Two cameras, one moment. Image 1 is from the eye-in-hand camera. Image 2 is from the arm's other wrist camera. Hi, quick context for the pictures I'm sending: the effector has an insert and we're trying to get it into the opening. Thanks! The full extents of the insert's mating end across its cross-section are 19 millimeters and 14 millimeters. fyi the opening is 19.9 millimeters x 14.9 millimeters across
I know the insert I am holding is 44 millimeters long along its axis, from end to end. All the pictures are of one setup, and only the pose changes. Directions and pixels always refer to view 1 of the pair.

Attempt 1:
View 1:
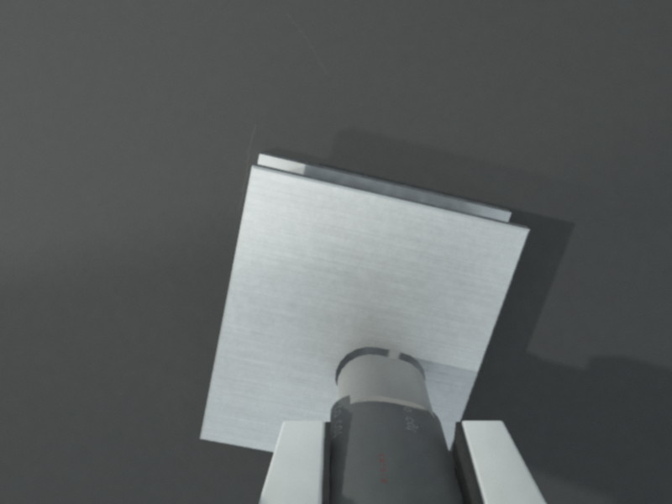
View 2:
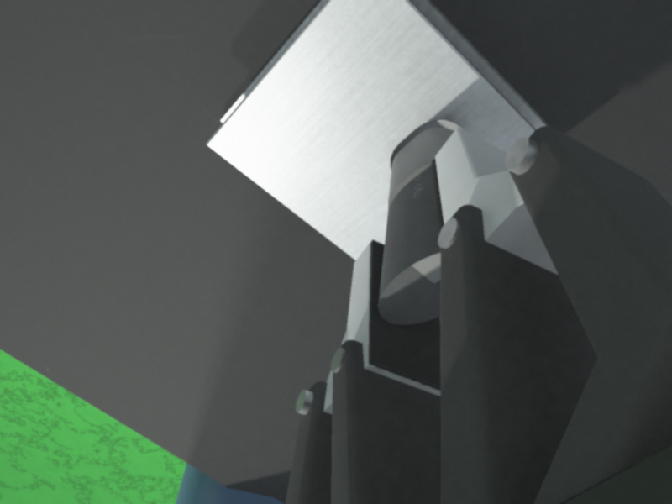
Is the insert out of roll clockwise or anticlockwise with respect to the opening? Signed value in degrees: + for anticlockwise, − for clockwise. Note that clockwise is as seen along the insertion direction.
0
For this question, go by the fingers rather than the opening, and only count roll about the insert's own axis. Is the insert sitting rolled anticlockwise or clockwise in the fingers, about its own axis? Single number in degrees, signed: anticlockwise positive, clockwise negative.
-14
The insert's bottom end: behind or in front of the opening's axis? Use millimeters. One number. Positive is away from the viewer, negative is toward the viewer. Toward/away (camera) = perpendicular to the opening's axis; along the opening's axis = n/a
0.1
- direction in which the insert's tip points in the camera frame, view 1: [-0.01, -0.34, 0.94]

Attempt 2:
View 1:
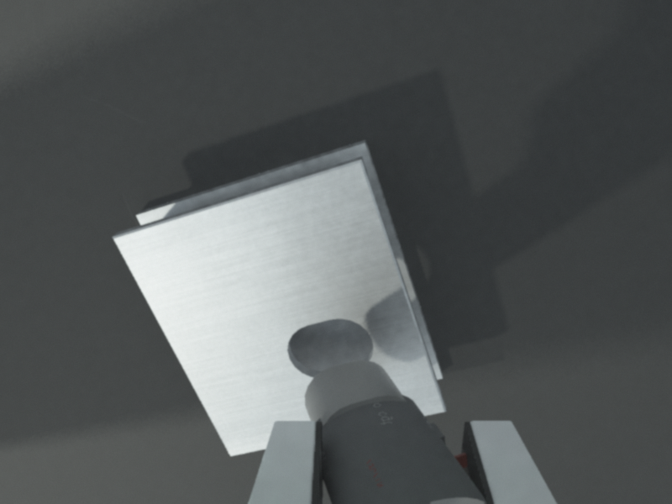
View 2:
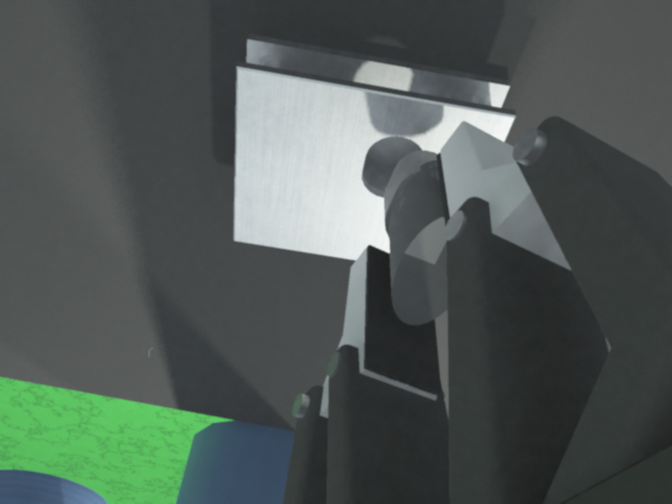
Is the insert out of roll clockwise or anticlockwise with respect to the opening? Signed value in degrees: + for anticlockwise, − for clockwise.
-11
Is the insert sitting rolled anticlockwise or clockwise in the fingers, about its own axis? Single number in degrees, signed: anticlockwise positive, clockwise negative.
9
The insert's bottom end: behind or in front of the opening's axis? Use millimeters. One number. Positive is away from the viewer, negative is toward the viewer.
3.6
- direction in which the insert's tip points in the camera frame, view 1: [-0.25, -0.27, 0.93]
